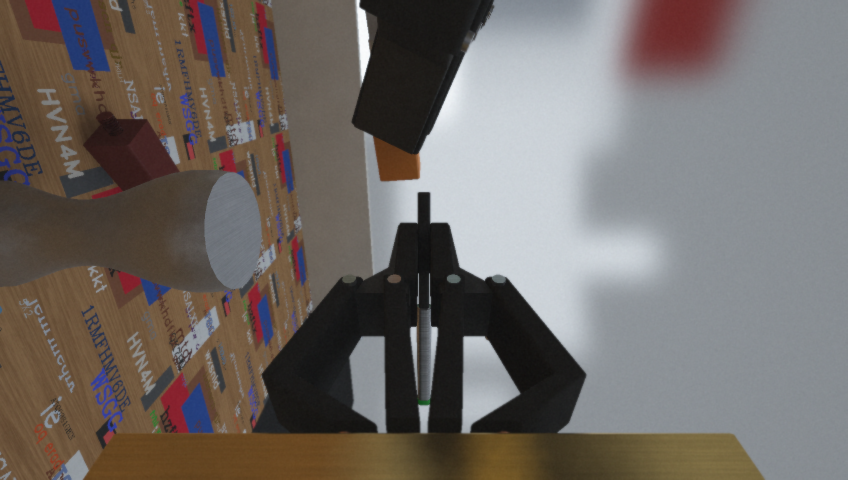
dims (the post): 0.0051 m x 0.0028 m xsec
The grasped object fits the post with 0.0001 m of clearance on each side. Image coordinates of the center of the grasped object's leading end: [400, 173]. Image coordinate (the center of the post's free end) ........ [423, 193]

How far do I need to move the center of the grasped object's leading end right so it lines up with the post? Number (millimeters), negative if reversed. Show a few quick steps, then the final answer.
Leading end at [400, 173], post at [423, 193]
Gap along the axis ≈ 8.5 mm
Pushed straight on, it lands at [401, 193]
Its miss has a component of 22.3 px left
Scale that way ≈ 2.58 px/mm
Offset = 22.3 / 2.58 = 8.6 mm
=> 8.6
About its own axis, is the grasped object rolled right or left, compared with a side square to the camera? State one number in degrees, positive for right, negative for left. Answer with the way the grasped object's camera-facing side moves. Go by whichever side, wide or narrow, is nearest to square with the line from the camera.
-7
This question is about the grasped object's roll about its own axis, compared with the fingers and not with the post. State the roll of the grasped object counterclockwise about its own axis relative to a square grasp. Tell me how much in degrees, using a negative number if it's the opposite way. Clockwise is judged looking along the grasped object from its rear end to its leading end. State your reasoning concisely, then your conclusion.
Across its leading end, its midline runs from [381, 174] to [420, 172]
Square in the fingers, that would run from [382, 172] to [419, 173]
So it's rolled about 12° counterclockwise
=> 12
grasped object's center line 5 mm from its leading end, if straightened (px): [400, 160]
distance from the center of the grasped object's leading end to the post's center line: 8.6 mm
